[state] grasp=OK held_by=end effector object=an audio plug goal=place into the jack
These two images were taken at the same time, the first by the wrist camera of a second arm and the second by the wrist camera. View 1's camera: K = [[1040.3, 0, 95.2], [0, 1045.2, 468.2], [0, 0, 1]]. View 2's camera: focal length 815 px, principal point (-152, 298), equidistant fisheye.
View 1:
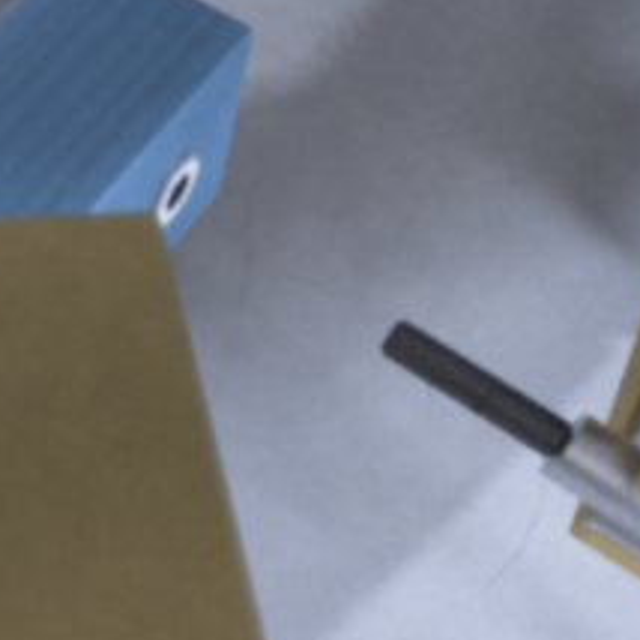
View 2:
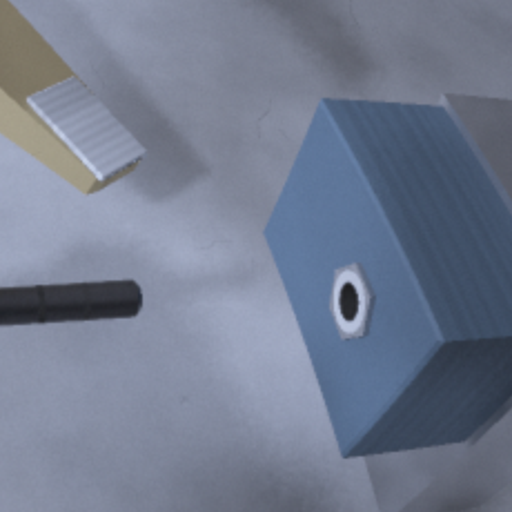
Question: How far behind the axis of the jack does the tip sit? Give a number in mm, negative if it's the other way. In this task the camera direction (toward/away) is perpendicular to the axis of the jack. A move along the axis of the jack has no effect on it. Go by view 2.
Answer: 1
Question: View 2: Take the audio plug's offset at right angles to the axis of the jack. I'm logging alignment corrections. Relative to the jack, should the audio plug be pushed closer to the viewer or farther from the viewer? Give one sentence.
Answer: It should be pushed closer to the viewer.
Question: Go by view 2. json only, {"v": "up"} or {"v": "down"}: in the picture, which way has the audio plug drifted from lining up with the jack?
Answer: {"v": "up"}
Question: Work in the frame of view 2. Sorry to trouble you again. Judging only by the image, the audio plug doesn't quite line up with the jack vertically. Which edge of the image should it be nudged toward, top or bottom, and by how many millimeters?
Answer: Bottom, 2 mm
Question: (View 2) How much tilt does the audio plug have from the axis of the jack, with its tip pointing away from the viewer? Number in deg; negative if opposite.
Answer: -2
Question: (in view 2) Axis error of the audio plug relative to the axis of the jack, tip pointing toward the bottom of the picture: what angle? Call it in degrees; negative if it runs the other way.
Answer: -1
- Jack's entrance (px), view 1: (177, 192)
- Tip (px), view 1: (388, 334)
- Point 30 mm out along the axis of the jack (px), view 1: (337, 287)
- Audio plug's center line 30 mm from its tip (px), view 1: (562, 443)
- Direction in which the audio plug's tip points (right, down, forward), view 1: [-0.81, -0.56, 0.17]
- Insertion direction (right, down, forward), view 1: [-0.81, -0.54, 0.21]
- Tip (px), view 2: (138, 298)
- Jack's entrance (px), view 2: (348, 301)
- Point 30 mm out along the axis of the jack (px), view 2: (200, 308)
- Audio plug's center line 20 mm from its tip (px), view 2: (21, 305)
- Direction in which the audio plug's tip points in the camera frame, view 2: [0.99, -0.06, -0.08]
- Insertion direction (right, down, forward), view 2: [1.00, -0.04, -0.05]
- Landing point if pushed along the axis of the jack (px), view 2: (344, 289)
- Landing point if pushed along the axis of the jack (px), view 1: (168, 203)
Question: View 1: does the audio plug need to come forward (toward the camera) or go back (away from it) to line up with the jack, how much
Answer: back, 2 mm
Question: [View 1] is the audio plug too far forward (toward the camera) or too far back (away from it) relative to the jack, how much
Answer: too far forward, 2 mm
